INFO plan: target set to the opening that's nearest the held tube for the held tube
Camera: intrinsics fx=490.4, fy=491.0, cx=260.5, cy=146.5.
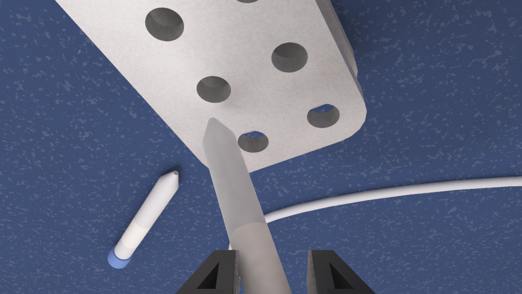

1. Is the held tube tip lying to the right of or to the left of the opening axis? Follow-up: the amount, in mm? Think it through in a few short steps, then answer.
Tip at (212, 120), opening at (213, 89)
Gap along the axis ≈ 7.7 mm
Pushed straight in, it lands at (214, 103)
Its miss has a component of 1.8 px to the right
Scale that way ≈ 3.24 px/mm
Offset = 1.8 / 3.24 = 0.6 mm
Final answer: 0.6 mm right
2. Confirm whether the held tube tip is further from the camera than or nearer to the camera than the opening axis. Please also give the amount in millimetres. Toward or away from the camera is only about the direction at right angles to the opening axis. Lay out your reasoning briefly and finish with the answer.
Tip at (212, 120), opening at (213, 89)
Gap along the axis ≈ 7.7 mm
Pushed straight in, it lands at (214, 103)
Its miss has a component of 14.0 px further from the camera
Scale that way ≈ 2.46 px/mm
Offset = 14.0 / 2.46 = 5.7 mm
Final answer: 5.7 mm further
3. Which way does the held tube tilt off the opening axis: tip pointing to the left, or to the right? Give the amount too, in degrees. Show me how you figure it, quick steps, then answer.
Tip at (212, 120)
50 mm back along its center line: (257, 261)
If it were straight, that would be at (197, 267)
The difference has a component of 59.2 px to the right
At about 4.25 px/mm, that's 59.2 / 4.25 = 13.9 mm
Its tail end leans asin(13.9 / 50) = 16° that way, so its tip points to the left
Final answer: 16 deg left
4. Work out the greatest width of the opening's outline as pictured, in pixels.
35
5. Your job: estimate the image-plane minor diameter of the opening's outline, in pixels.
27
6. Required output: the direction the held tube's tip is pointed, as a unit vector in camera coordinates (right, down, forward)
[-0.28, -0.70, 0.66]
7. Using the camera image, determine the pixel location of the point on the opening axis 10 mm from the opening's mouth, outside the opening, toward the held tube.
(211, 111)
